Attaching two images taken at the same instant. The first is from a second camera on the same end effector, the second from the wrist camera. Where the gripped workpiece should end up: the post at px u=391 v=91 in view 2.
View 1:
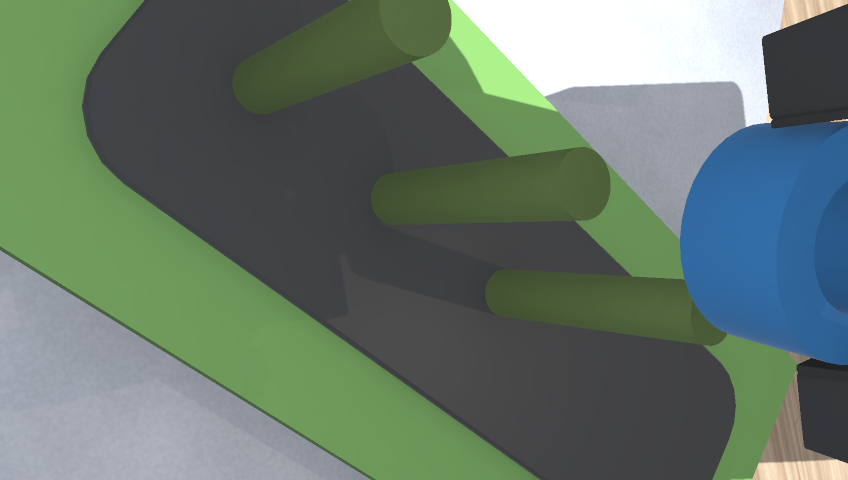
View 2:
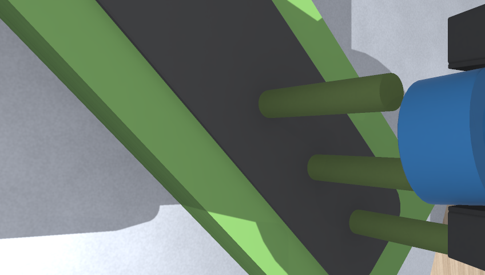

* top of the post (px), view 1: (712, 313)
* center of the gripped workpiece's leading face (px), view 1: (759, 231)
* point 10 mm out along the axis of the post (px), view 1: (785, 320)
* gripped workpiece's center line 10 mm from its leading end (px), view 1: (838, 241)
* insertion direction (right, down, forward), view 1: [-0.53, 0.00, 0.85]
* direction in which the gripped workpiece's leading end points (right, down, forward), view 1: [-0.44, -0.12, 0.89]
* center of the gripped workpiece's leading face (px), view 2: (429, 141)
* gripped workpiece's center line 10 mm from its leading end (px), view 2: (482, 136)
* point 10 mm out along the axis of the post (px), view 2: (434, 87)
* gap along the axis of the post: 8 mm
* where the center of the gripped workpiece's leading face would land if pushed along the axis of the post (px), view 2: (393, 141)
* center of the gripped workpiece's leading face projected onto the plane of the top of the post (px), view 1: (699, 231)

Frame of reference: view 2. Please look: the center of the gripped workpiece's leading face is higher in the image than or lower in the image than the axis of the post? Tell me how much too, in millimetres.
11 mm lower

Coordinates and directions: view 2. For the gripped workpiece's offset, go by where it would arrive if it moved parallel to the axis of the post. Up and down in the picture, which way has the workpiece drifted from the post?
Down

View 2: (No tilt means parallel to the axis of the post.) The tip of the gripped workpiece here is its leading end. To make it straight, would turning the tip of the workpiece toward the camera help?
No

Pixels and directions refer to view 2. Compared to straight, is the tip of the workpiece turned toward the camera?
Yes

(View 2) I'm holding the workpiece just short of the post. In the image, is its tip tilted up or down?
Down

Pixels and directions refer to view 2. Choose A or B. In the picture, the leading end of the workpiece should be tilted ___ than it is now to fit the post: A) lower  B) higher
B

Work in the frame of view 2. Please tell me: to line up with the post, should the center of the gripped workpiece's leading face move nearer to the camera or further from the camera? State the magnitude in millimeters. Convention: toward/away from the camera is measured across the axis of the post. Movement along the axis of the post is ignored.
0 mm
